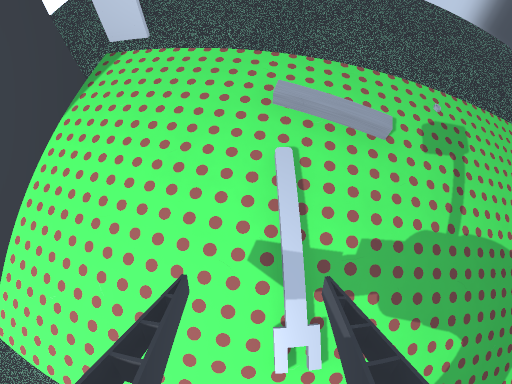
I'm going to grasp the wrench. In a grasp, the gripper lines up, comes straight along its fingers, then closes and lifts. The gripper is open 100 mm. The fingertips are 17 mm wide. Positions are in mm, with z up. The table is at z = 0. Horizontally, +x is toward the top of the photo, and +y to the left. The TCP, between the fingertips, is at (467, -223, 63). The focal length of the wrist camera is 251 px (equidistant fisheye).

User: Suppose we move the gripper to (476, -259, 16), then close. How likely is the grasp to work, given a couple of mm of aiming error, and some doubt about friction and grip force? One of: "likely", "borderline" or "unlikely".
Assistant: borderline

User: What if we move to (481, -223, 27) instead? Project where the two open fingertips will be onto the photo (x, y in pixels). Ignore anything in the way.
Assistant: (199, 270) and (311, 271)
